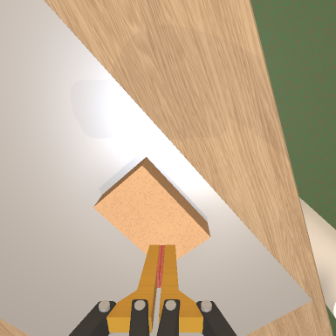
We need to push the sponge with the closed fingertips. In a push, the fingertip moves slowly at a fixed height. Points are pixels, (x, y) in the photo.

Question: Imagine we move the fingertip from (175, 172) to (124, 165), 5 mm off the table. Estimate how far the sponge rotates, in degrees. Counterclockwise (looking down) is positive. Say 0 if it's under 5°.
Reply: 22
